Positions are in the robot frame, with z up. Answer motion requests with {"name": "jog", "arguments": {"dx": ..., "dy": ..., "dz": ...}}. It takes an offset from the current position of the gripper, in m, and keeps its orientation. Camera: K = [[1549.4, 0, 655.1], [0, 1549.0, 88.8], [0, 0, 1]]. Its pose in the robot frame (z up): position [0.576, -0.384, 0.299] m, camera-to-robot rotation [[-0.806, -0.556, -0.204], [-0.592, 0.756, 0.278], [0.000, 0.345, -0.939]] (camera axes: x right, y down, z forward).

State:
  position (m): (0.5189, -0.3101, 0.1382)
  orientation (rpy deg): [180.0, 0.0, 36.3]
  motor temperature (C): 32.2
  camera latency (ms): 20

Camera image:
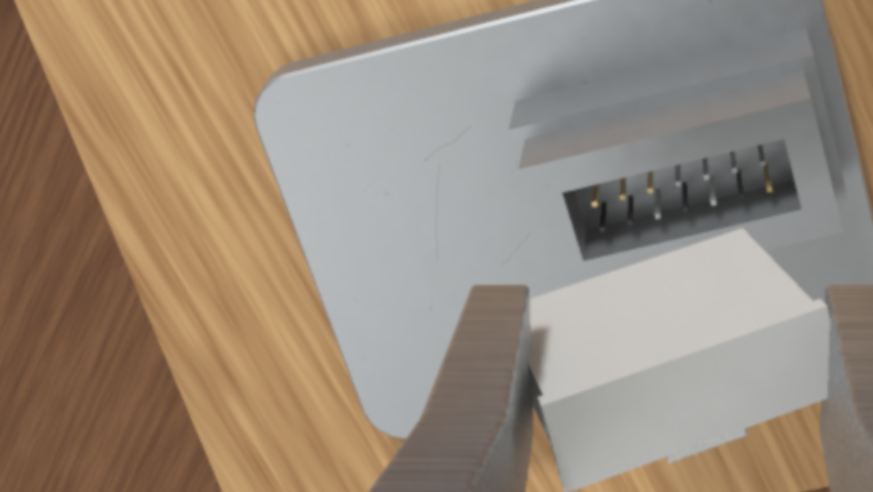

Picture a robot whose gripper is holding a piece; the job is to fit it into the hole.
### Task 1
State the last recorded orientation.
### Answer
[180.0, 0.0, 36.3]

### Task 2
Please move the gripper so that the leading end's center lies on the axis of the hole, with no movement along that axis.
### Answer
{"name": "jog", "arguments": {"dx": -0.0046, "dy": -0.0052, "dz": 0.0000}}

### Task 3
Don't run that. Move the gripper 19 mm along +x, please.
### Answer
{"name": "jog", "arguments": {"dx": 0.0190, "dy": 0.0000, "dz": 0.0000}}
